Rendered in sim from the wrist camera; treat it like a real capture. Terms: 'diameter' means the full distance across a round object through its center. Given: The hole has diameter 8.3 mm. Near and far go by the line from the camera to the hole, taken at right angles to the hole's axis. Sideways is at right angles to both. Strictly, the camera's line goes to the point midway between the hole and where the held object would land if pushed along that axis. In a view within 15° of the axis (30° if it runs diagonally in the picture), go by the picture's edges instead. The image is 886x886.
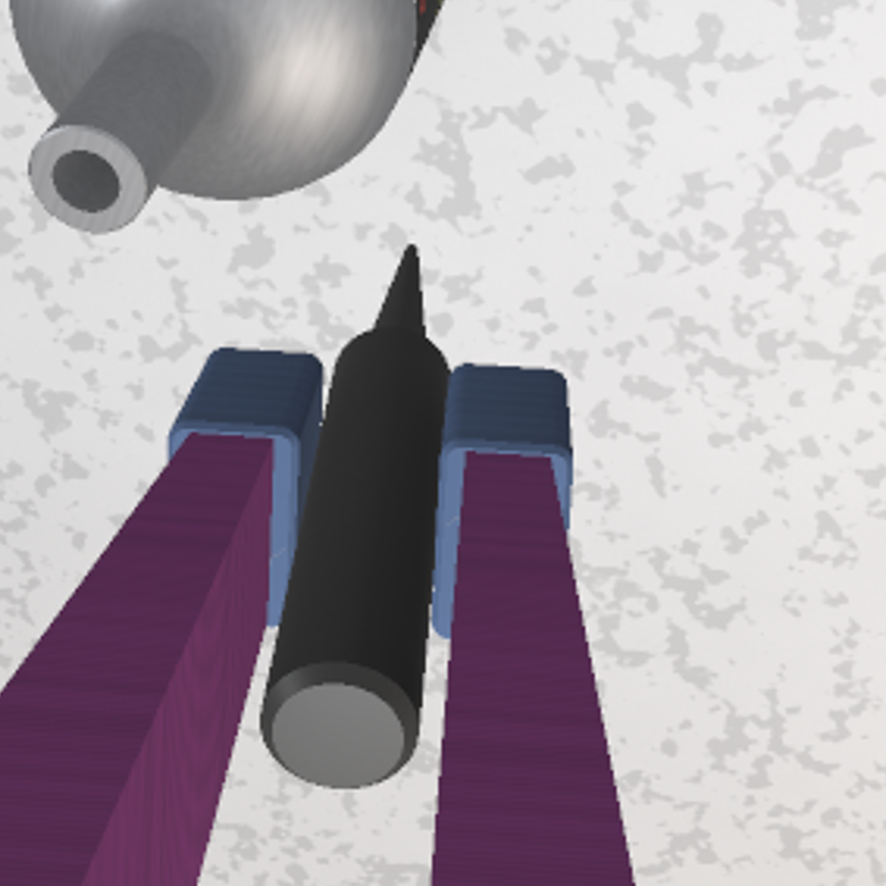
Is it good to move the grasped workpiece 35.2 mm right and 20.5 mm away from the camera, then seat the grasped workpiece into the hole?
Not yet. That move goes the wrong way. Swing the grasped workpiece's back end 4° left and 8° away from the camera, pivoting on its tip. Move the grasped workpiece 35.2 mm left and 20.5 mm away from the camera. Then slide it straight in.
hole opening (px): [86, 181]
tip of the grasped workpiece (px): [411, 250]
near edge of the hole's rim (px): [98, 155]
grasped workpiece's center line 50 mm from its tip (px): [369, 527]
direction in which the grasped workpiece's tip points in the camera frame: [0.06, -0.38, 0.92]
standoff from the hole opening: 10.9 mm
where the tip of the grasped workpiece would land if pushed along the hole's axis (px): [430, 199]
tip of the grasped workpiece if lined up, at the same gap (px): [51, 229]
